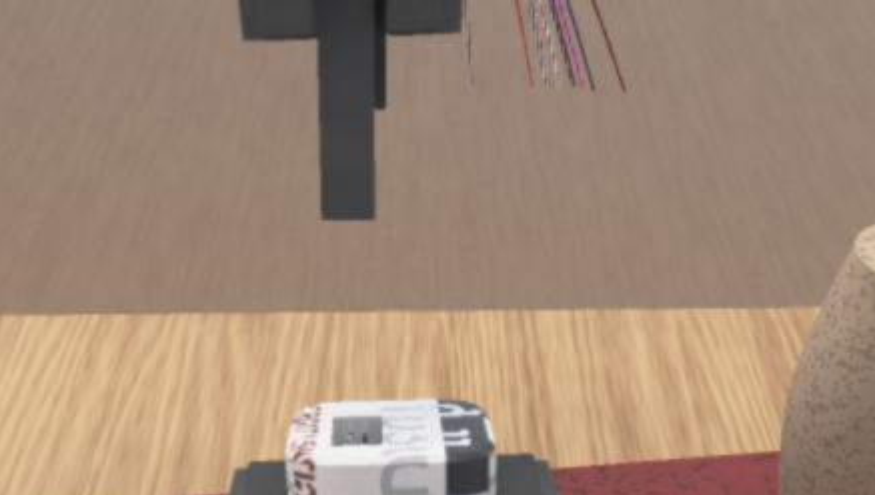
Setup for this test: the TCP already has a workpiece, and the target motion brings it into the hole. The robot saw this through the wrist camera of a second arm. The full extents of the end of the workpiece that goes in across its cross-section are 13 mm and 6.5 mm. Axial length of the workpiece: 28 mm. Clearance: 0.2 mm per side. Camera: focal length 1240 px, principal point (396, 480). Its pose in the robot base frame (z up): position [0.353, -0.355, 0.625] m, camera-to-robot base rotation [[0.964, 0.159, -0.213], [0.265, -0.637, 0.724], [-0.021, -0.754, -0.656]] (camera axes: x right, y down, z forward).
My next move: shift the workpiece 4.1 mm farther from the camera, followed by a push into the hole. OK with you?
Yes. It's already straight, so go ahead.
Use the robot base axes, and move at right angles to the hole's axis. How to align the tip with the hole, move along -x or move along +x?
-x
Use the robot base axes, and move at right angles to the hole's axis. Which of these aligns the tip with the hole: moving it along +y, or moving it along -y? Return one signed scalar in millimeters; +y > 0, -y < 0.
3.7
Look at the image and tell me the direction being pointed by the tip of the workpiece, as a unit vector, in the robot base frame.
[0.07, -0.34, -0.94]
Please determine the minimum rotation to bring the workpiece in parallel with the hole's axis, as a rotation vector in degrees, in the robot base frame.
[-1, -2, 0]
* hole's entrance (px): (356, 430)
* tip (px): (348, 212)
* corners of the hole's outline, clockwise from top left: (333, 416), (382, 415), (382, 445), (329, 446)
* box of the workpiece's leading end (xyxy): [321, 204, 375, 221]
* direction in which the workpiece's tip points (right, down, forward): [0.00, 0.93, 0.36]
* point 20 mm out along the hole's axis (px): (351, 284)
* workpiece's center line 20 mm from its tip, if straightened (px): (342, 42)
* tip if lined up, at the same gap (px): (348, 208)
